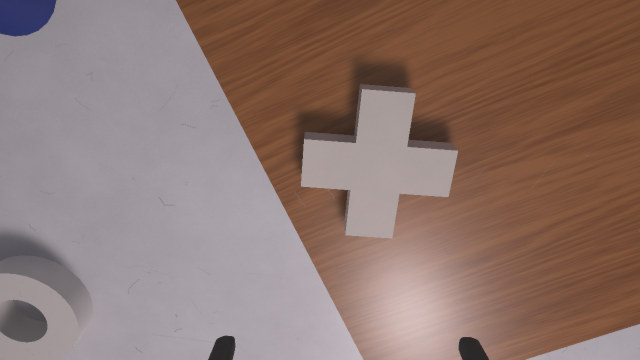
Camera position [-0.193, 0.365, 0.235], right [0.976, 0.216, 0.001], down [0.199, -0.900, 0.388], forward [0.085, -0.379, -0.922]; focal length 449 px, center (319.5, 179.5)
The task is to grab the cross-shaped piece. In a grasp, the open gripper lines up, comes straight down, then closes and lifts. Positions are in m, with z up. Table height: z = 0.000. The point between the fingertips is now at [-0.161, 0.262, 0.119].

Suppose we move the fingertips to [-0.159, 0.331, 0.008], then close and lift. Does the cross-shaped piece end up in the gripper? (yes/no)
no
